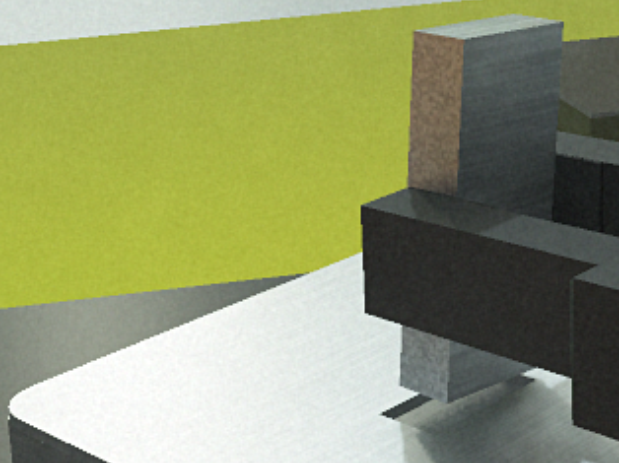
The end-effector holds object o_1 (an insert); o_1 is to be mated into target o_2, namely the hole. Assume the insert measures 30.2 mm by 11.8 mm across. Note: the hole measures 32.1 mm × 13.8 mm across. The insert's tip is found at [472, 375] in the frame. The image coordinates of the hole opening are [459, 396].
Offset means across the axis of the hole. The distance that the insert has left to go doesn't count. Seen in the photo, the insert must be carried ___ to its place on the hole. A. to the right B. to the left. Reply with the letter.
B

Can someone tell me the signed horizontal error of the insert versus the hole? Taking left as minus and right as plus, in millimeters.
+2.7 mm

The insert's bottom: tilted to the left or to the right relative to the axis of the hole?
Left

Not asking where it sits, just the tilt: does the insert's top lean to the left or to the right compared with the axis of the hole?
Right

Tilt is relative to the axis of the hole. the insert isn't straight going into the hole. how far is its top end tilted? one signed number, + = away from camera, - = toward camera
+2.8°

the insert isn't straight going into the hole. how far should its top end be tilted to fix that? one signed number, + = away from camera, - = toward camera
-2.8°

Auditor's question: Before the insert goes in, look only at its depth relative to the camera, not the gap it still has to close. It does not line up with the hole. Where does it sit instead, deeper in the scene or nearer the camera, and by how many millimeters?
Deeper in the scene, 1.9 mm

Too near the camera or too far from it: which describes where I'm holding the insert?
Too far from it.

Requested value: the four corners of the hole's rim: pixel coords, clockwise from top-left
[378, 414], [482, 362], [537, 379], [433, 434]

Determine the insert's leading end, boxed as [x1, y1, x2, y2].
[399, 349, 542, 404]

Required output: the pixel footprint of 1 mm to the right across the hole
5.1

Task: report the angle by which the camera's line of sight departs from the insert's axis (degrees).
68.5°

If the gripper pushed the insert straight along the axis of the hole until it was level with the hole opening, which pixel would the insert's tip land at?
[472, 392]
